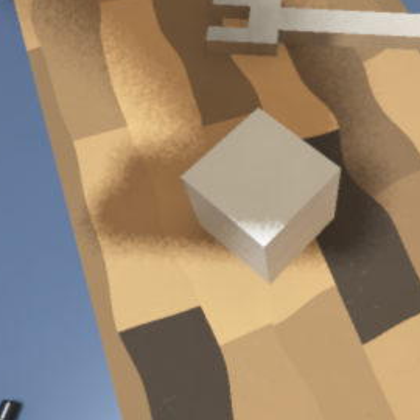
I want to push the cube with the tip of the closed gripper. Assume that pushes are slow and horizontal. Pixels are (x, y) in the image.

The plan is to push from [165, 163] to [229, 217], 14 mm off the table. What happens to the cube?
It slides, and turns counterclockwise by about 30° (seen from above).
